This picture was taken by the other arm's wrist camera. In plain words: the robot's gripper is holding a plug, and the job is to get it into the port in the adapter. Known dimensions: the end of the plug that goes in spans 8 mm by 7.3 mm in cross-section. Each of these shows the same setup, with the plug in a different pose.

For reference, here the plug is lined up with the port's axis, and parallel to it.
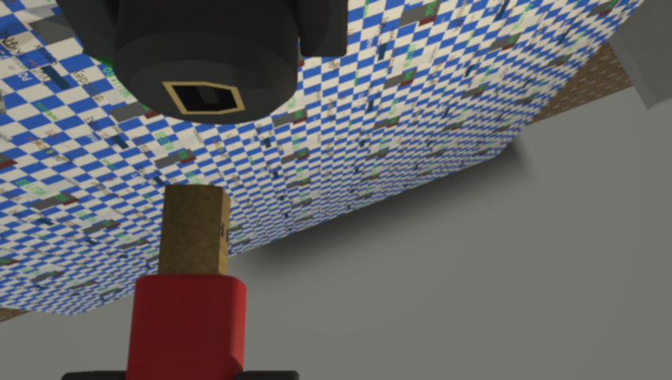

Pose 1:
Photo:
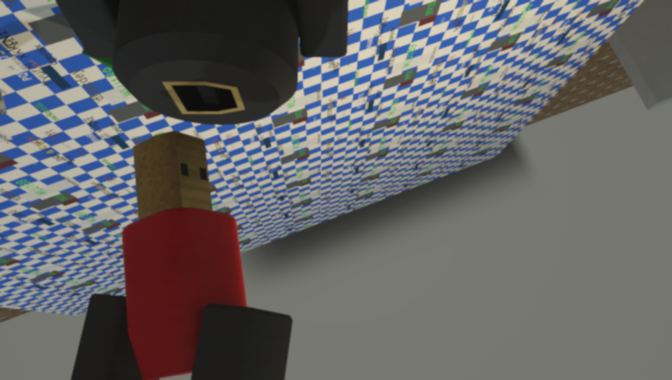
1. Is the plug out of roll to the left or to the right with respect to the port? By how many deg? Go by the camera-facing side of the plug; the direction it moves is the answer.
33° left
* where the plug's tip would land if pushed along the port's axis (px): (175, 106)

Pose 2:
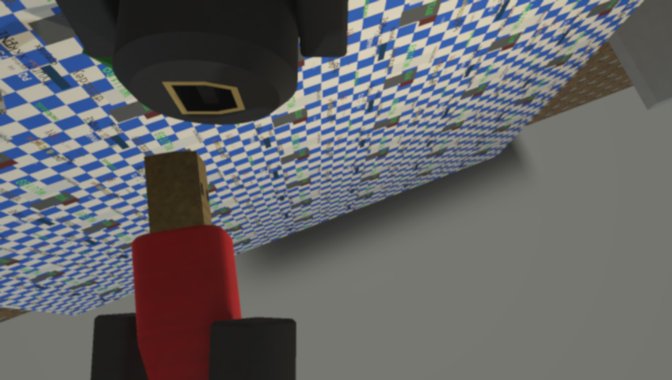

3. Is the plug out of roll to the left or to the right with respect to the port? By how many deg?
0°
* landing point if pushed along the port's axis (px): (180, 116)

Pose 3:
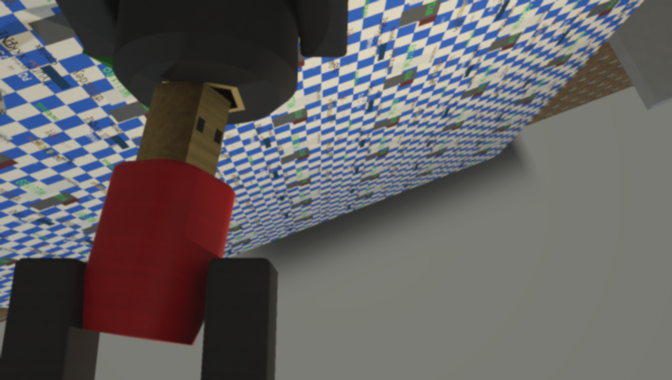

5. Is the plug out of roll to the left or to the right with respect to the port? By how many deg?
27° left
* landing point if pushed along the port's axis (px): (197, 84)

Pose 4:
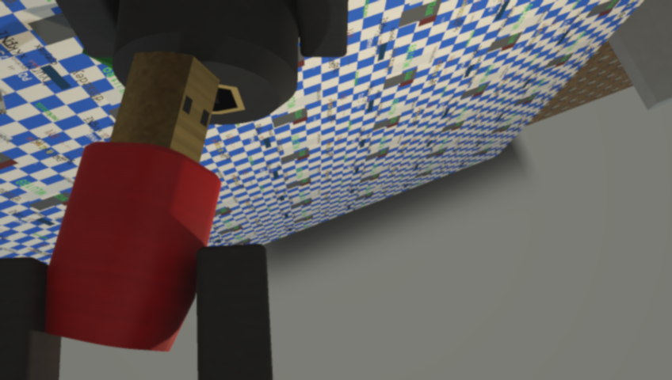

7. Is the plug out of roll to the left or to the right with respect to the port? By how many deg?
20° left
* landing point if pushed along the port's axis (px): (183, 50)

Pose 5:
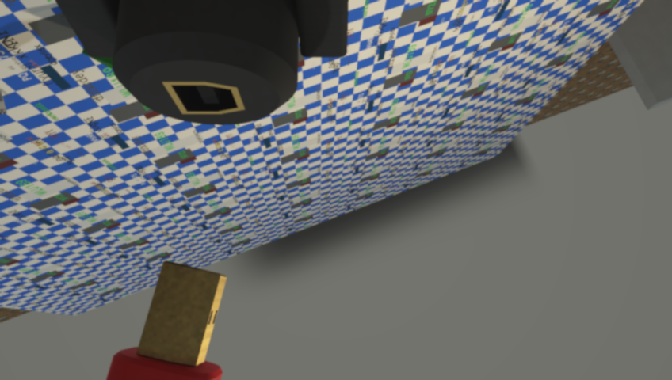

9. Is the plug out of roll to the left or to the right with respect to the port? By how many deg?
3° right
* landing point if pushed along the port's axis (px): (209, 103)
